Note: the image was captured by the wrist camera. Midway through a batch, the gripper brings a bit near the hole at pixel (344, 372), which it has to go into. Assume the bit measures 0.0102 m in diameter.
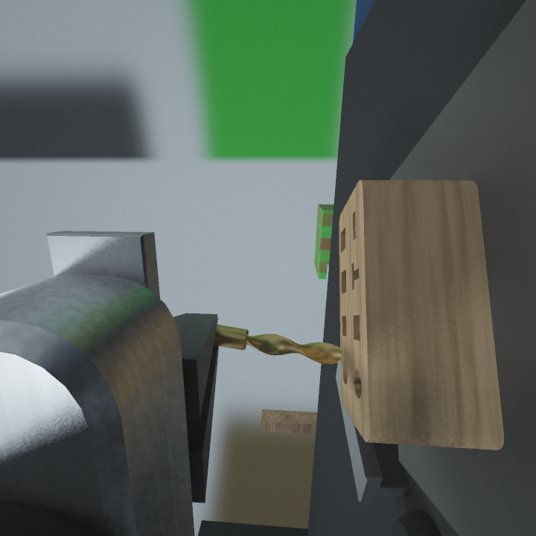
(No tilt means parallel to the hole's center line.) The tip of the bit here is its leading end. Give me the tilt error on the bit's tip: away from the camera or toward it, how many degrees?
Away from the camera, 5°
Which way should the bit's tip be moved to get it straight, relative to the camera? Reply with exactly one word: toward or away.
toward
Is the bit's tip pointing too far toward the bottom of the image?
Yes
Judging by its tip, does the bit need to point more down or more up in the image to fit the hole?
up
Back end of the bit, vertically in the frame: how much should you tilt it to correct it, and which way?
7°, down
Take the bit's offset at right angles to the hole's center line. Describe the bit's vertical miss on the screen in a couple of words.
Too far up
